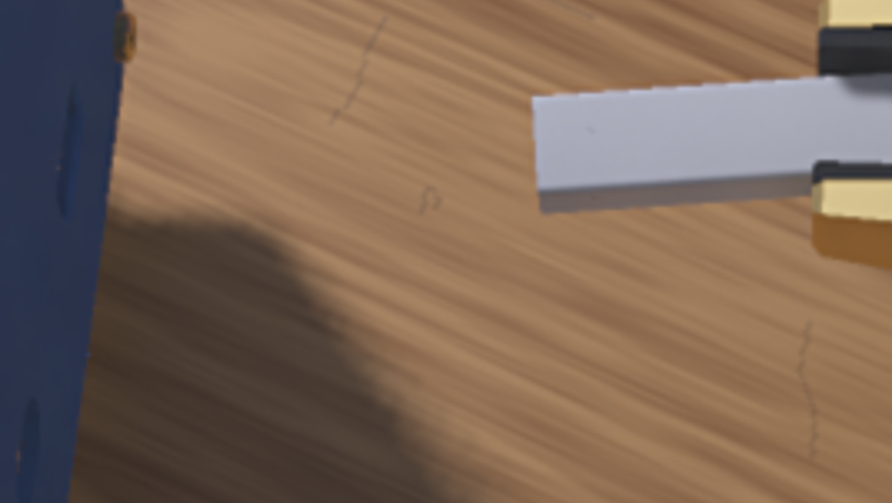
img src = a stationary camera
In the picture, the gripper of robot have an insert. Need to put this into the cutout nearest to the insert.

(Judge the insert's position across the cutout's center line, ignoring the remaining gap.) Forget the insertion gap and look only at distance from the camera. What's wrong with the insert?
Too close to the camera.

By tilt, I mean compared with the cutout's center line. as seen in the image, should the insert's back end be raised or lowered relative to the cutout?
it should be lowered.

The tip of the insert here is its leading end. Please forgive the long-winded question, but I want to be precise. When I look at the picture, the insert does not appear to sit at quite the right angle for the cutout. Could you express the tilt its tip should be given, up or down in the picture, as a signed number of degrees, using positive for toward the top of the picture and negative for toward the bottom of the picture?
+6°

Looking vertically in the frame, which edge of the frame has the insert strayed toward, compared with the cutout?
The top edge

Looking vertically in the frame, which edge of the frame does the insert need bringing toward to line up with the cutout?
The bottom edge

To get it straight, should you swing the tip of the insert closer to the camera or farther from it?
farther
